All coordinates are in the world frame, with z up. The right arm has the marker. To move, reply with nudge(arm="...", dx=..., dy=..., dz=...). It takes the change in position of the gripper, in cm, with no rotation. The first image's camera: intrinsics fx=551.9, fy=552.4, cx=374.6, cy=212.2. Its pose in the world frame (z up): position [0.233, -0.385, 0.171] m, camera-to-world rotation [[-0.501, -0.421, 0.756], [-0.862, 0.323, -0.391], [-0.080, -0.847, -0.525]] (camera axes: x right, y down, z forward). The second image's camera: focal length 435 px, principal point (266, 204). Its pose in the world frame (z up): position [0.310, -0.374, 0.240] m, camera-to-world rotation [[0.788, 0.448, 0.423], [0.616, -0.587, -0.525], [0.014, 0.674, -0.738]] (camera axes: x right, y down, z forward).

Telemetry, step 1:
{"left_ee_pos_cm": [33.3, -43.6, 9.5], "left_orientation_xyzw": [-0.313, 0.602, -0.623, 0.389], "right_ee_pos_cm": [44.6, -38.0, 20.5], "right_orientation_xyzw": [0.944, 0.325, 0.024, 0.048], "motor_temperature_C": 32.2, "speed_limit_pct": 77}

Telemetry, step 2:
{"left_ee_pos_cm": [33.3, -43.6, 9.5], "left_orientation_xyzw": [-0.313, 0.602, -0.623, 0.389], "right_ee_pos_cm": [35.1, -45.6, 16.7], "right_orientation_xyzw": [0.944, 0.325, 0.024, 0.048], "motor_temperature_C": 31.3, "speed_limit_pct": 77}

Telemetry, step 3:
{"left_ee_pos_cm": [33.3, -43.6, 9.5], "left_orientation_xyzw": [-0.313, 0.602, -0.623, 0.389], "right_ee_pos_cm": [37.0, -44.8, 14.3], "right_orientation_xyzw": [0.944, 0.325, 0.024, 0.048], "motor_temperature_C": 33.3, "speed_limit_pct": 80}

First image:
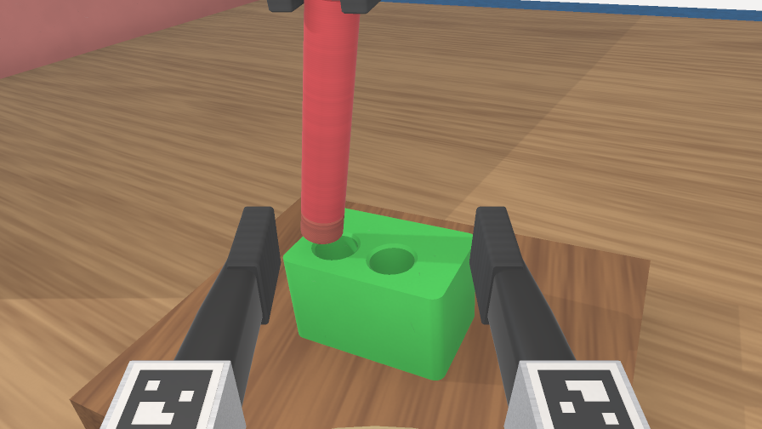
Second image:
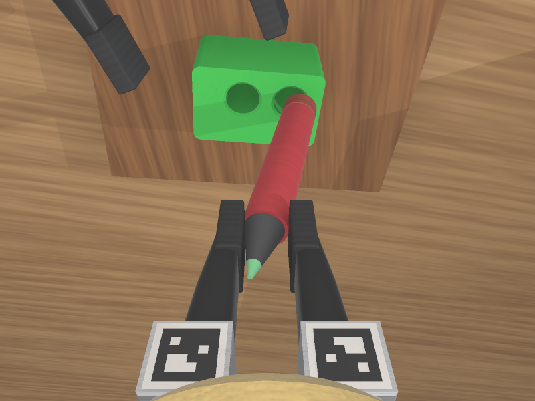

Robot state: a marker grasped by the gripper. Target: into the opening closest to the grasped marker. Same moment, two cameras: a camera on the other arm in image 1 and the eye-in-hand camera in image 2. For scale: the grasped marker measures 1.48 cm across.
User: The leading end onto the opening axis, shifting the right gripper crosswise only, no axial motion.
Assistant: nudge(arm="right", dx=-0.3, dy=-0.3, dz=0.0)

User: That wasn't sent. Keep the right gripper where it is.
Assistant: nudge(arm="right", dx=0.0, dy=0.0, dz=0.0)
